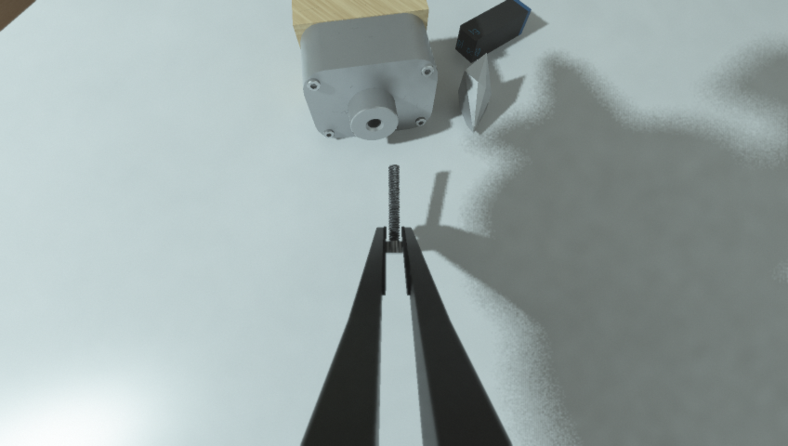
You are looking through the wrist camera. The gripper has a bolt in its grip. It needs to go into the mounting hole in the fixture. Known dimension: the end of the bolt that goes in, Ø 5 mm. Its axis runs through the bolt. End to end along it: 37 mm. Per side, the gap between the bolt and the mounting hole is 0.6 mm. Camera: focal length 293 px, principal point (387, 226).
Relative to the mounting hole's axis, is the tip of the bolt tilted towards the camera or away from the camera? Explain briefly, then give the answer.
If it were straight, the bolt would be seen about 58° from end-on
It's seen about 70° from end-on
Its back end leans 70 - 58 = 12° away from the camera, so its tip points towards the camera
Answer: towards

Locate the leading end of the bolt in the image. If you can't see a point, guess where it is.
(394, 166)

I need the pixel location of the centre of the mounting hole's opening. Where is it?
(374, 125)

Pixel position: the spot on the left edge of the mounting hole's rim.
(368, 126)

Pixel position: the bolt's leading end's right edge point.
(399, 166)

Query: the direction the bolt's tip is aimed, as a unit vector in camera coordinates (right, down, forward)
[0.00, -0.99, 0.14]

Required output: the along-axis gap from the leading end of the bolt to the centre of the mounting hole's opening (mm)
23.9

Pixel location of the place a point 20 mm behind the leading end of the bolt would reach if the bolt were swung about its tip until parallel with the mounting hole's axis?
(401, 208)

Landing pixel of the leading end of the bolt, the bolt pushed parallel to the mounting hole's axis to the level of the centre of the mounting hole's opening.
(385, 121)
